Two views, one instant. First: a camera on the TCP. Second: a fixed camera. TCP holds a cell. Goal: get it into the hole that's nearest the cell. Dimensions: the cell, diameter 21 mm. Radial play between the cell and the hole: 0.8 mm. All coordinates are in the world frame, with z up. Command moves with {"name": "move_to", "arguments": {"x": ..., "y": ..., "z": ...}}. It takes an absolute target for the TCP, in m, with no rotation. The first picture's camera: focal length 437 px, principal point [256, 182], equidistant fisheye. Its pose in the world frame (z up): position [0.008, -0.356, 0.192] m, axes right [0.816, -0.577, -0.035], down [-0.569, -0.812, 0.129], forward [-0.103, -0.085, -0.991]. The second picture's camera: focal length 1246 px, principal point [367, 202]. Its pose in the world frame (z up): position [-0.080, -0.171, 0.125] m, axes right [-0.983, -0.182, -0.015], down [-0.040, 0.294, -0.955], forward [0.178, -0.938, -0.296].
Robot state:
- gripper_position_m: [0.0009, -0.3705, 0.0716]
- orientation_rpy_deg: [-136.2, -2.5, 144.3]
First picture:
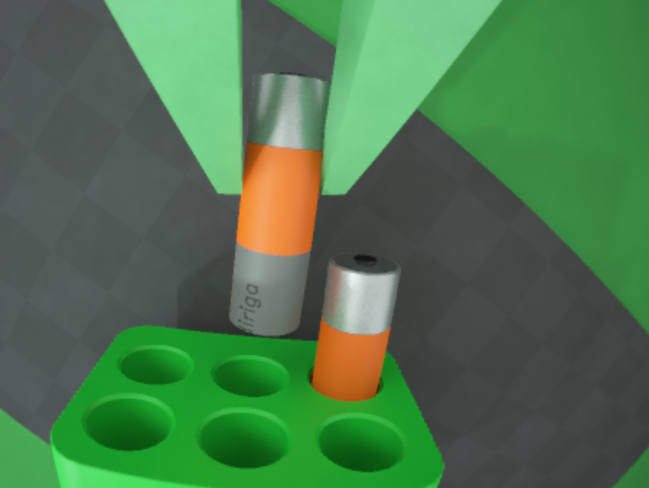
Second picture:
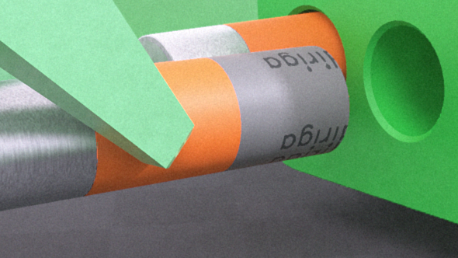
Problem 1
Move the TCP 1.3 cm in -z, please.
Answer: {"name": "move_to", "arguments": {"x": 0.0009, "y": -0.3705, "z": 0.0586}}
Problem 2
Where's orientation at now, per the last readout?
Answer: [-136.2, -2.5, 144.3]
